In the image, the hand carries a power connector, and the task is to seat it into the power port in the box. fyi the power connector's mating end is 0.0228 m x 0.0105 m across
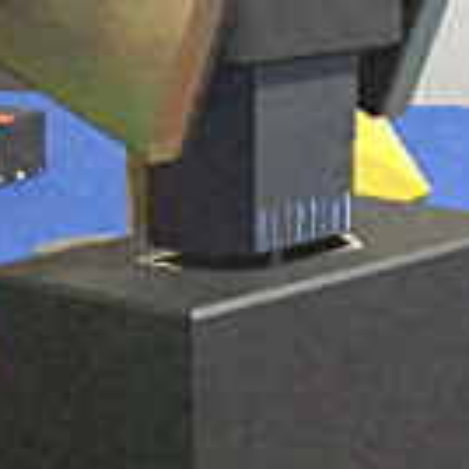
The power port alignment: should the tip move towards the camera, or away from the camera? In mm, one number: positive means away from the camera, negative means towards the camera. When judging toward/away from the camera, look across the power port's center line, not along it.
0.0

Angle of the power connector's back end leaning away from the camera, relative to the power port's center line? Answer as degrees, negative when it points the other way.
0
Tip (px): (263, 237)
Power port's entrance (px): (262, 250)
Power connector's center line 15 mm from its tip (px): (264, 77)
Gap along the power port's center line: 1.3 mm
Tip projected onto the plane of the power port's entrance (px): (263, 250)
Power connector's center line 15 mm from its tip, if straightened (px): (263, 77)
